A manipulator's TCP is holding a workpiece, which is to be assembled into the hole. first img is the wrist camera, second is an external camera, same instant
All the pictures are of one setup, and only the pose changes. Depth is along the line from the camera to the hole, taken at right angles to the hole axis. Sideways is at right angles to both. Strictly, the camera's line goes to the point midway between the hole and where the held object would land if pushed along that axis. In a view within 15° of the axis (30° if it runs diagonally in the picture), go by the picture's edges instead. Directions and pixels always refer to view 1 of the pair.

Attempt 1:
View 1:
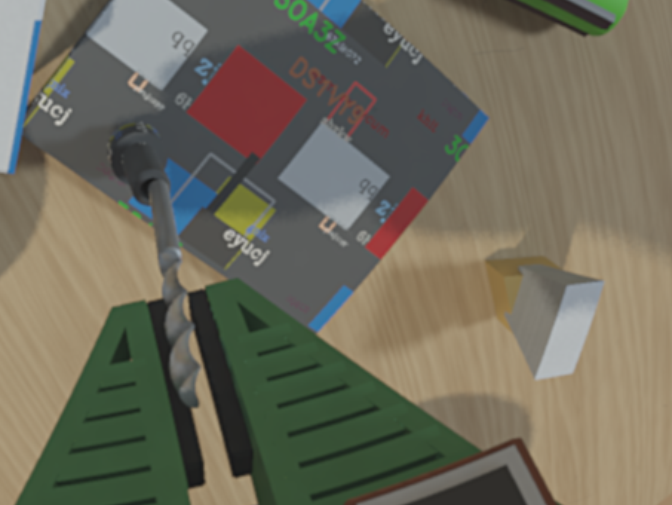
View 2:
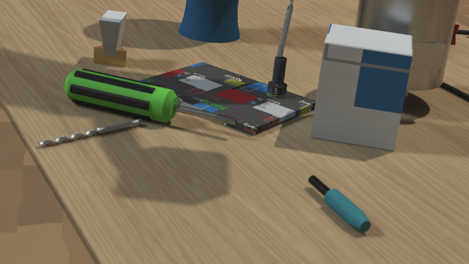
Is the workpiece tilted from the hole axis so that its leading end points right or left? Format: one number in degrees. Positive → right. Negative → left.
5
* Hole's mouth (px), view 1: (151, 188)

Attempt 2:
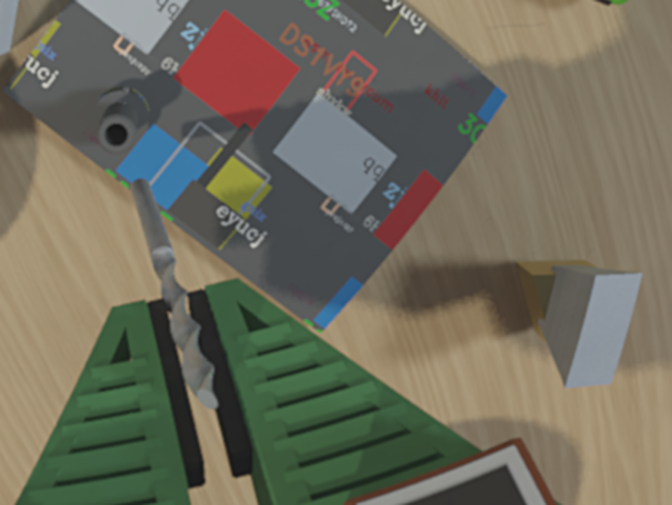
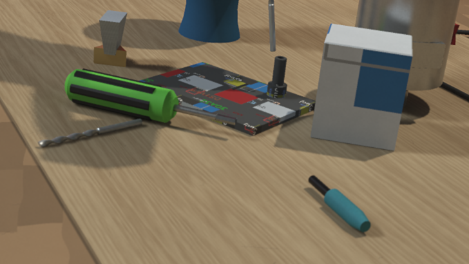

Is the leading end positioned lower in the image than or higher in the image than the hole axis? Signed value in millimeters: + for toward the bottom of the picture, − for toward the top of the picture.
9

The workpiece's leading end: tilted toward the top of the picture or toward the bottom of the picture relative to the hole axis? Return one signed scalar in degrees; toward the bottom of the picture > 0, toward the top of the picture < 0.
-8

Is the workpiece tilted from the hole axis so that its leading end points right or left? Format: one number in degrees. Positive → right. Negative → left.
-9
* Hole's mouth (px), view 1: (116, 134)

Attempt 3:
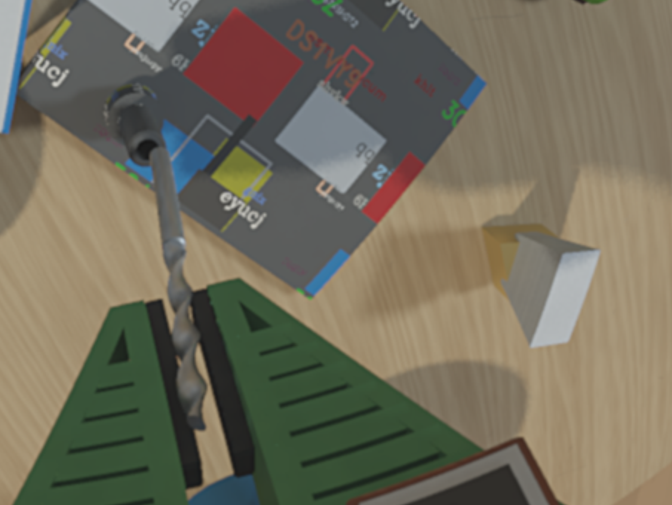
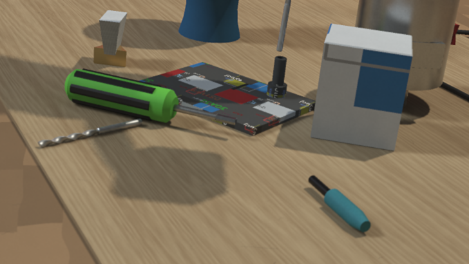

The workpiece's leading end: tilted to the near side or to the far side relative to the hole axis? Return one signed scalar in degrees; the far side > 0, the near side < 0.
-6

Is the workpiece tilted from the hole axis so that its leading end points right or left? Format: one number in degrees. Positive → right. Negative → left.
7
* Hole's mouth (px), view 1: (147, 149)
